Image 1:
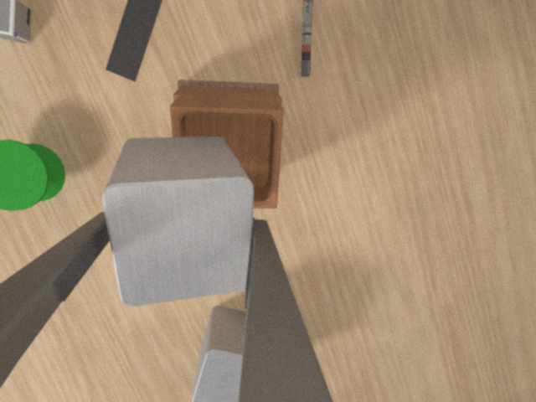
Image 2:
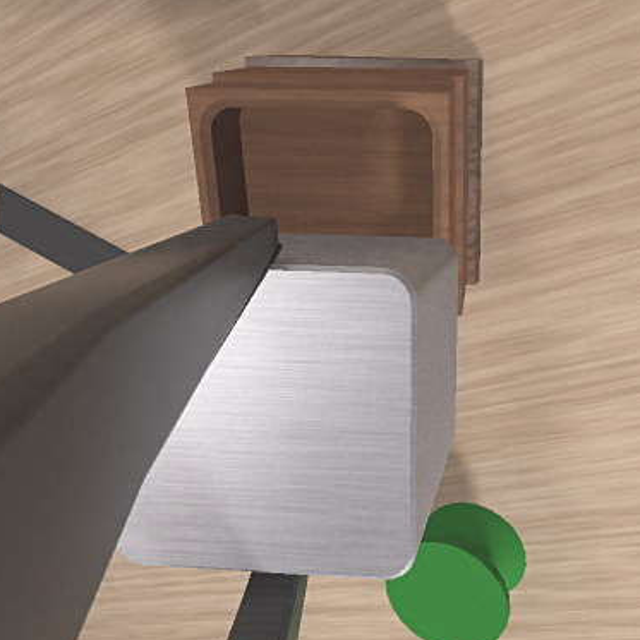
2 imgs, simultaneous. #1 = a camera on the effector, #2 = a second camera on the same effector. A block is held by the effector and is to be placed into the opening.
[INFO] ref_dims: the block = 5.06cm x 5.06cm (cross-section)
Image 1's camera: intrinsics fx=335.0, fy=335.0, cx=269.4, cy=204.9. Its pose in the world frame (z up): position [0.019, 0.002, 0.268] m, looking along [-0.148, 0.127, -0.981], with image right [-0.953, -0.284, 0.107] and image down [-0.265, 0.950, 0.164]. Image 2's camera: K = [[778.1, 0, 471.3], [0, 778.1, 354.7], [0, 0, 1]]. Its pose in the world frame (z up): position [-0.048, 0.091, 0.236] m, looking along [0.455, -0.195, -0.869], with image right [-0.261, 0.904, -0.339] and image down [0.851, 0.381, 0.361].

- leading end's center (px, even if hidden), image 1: x=179, y=183
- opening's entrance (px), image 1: x=228, y=162
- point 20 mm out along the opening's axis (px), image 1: x=227, y=175
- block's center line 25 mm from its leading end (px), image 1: x=181, y=202
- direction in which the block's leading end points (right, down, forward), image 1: [-0.27, -0.41, 0.87]
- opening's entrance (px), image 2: x=324, y=221
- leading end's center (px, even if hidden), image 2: x=350, y=343
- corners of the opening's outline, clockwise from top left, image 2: x=204, y=107, x=431, y=110, x=433, y=325, x=229, y=320
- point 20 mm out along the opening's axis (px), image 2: x=305, y=242
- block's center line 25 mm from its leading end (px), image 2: x=322, y=367
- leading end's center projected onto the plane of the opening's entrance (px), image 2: x=360, y=322
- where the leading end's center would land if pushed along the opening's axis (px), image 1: x=183, y=173

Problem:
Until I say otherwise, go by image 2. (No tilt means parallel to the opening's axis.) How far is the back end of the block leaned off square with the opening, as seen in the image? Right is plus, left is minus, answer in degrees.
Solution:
-3°

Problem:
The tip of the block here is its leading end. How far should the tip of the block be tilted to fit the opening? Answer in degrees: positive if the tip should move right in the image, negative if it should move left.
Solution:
-3°

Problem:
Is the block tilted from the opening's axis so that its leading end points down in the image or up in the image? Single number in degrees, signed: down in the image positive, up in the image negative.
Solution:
10

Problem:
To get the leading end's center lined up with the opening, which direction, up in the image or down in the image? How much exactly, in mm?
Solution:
up, 25.8 mm

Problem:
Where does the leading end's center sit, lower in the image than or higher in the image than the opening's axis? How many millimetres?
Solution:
lower, 25.8 mm

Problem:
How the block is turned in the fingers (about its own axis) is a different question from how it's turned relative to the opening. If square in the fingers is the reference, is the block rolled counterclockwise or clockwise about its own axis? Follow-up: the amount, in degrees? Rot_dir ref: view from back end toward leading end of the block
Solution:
counterclockwise, 1°
